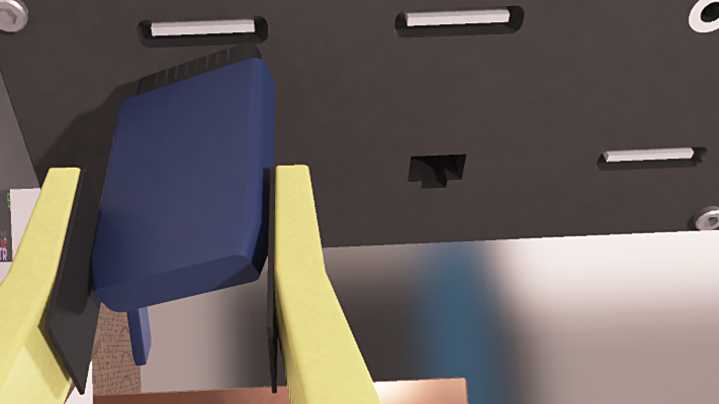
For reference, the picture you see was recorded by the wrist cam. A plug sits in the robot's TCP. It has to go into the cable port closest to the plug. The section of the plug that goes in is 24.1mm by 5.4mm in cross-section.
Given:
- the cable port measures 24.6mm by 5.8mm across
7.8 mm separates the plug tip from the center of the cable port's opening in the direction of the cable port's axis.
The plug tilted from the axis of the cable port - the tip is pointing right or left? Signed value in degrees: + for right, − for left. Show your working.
Tip at (199, 70)
30 mm back along its center line: (185, 192)
If it were straight, that would be at (191, 175)
The difference has a component of 4.8 px left
At about 6.37 px/mm, that's 4.8 / 6.37 = 0.8 mm
Its tail end leans asin(0.8 / 30) = 2° that way, so its tip points right
=> +2

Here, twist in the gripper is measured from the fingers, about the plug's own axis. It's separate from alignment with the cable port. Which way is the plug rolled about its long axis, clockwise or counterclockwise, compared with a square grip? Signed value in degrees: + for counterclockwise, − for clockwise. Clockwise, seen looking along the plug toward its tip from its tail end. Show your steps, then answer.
Across its tip, its midline runs from (142, 89) to (259, 50)
Square in the fingers, that would run from (134, 71) to (265, 69)
So it's rolled about 21° counterclockwise
=> +21

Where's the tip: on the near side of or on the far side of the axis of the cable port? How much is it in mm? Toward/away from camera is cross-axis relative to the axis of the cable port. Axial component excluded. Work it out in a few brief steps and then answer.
Tip at (199, 70), cable port at (202, 32)
Gap along the axis ≈ 7.8 mm
Pushed straight in, it lands at (201, 47)
Its miss has a component of 16.0 px to the far side
Scale that way ≈ 4.7 px/mm
Offset = 16.0 / 4.7 = 3.4 mm
=> Far side, 3.4 mm

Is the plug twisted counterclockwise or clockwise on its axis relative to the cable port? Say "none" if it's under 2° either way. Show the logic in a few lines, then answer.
Across its tip, its midline runs from (142, 89) to (259, 50)
Matched to the cable port, that would run from (134, 71) to (265, 69)
So it's rolled about 21° counterclockwise
=> Counterclockwise

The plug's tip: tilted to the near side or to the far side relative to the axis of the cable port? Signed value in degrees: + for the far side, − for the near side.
-7

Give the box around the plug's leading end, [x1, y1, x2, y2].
[139, 42, 260, 96]

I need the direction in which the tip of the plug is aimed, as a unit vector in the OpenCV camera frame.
[0.00, -0.80, 0.60]
